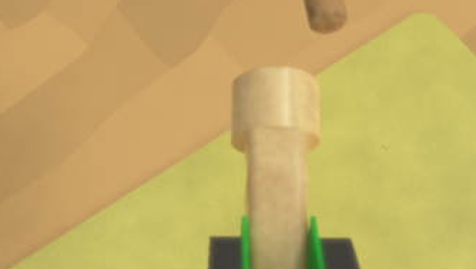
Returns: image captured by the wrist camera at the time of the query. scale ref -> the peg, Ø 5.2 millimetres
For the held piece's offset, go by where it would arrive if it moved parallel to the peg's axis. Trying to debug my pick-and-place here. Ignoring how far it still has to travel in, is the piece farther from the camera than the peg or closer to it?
Farther
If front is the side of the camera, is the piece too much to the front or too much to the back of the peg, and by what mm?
Too much to the back, 4.2 mm.
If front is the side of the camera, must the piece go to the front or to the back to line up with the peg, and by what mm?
To the front, 4.2 mm.
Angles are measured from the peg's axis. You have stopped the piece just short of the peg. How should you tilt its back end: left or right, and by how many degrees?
Right, 10°
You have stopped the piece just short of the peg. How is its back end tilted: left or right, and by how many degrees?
Left, 10°
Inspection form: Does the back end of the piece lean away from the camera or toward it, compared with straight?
The back end leans 2° toward the camera.
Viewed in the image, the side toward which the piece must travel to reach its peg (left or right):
Right
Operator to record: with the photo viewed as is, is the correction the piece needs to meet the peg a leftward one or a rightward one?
Rightward
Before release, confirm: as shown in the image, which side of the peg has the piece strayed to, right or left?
Left
